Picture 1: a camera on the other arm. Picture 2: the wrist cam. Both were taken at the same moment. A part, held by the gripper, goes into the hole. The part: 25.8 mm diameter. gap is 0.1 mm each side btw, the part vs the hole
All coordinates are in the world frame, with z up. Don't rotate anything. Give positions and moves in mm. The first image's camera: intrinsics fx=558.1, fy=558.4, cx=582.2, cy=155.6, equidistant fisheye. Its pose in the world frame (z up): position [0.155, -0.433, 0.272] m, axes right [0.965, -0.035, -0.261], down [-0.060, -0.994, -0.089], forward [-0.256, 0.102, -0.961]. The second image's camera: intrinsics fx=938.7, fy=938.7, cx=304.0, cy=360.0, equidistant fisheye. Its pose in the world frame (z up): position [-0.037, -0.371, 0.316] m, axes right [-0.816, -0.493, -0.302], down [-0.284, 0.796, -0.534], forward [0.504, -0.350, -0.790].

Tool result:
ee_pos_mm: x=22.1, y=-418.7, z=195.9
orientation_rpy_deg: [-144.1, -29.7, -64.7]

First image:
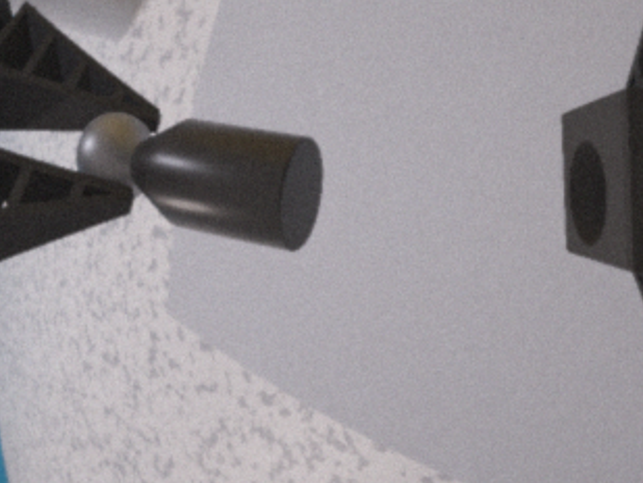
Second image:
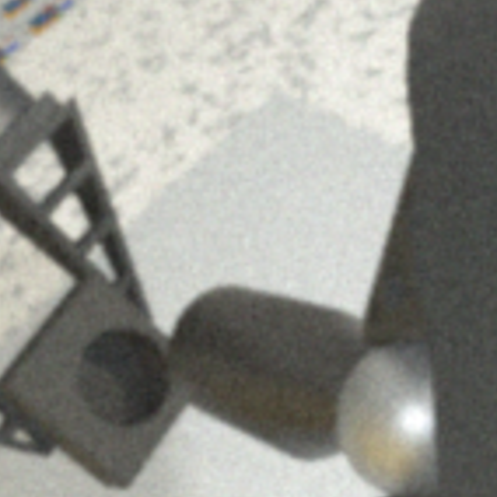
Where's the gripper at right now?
x=22.1, y=-418.7, z=195.9
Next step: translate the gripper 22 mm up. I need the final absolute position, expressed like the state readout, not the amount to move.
x=22.1, y=-418.7, z=217.9
